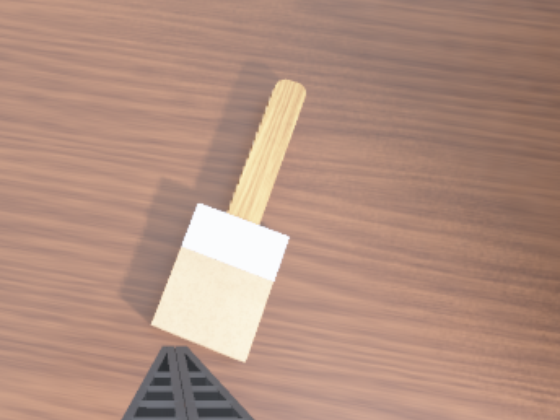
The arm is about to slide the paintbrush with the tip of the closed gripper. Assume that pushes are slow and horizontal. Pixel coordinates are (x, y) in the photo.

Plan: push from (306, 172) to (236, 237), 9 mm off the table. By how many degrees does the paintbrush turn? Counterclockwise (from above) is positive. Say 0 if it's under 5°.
0
